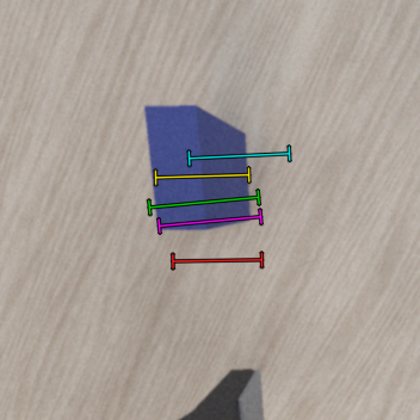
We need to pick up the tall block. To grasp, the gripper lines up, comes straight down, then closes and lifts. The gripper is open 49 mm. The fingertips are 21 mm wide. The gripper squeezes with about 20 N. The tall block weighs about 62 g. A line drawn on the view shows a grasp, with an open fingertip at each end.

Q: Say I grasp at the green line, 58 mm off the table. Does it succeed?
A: Yes.
